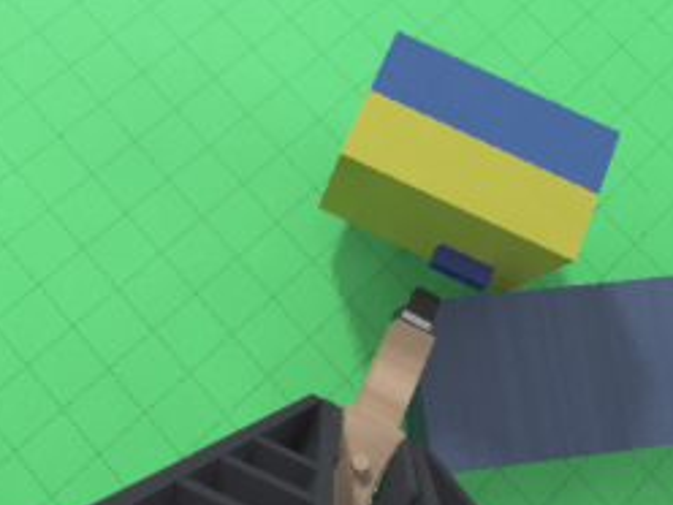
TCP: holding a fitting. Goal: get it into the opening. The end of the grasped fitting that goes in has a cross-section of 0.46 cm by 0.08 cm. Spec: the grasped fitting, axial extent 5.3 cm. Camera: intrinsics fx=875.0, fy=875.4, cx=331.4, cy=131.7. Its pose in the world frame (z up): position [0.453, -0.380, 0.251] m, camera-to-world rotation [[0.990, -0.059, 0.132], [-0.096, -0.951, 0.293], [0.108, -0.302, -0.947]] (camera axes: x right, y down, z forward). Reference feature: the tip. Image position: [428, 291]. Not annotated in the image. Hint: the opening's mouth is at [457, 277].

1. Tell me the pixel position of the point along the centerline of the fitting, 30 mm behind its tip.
[348, 476]
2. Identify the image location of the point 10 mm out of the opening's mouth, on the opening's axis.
[433, 336]
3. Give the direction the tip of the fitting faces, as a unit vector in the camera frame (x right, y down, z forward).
[0.42, -0.78, 0.46]
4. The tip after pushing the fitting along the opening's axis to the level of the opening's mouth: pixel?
[437, 269]
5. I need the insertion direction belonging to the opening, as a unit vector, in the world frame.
[0.49, 0.87, 0.00]
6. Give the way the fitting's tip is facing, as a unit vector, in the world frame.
[0.53, 0.84, -0.15]
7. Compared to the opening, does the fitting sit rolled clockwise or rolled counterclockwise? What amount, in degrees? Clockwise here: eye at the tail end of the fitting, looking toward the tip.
Hard to tell from this view: somewhere between 14 degrees clockwise and 28 degrees counterclockwise. A closer look or another angle would help.
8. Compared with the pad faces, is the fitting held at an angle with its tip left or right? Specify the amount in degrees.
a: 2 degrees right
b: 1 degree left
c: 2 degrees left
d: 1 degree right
a
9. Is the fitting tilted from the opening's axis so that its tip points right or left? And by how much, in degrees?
right, 1 degree
